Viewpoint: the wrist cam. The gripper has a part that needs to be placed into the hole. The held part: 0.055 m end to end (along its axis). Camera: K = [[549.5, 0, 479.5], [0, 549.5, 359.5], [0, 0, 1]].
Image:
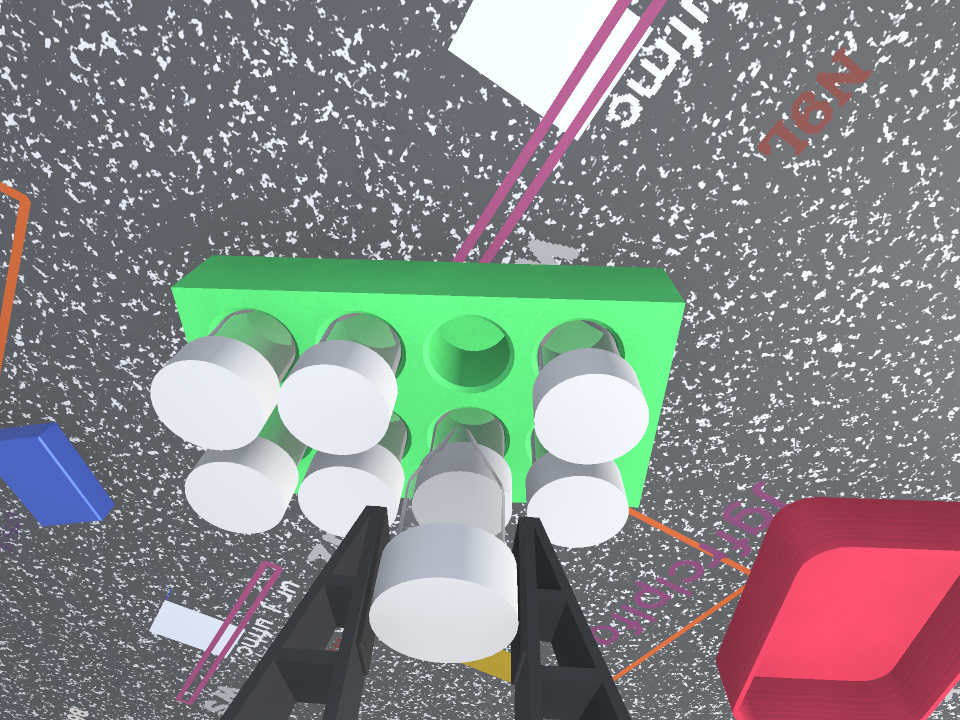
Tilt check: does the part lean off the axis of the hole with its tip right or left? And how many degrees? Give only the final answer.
Left, 1°
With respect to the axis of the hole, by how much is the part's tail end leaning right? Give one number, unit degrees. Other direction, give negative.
1
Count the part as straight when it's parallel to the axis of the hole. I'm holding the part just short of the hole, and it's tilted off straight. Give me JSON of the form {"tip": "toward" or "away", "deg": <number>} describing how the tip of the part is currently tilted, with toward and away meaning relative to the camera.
{"tip": "toward", "deg": 2}
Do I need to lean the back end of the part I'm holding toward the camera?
Yes.
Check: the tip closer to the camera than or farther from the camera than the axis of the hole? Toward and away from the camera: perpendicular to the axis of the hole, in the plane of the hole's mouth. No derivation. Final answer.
Farther
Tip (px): (460, 435)
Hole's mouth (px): (468, 355)
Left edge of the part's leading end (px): (449, 434)
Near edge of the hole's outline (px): (472, 319)
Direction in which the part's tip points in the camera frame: [0.03, -0.55, 0.83]
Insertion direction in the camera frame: [0.04, -0.52, 0.85]
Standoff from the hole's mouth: 24.6 mm
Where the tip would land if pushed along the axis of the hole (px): (466, 386)
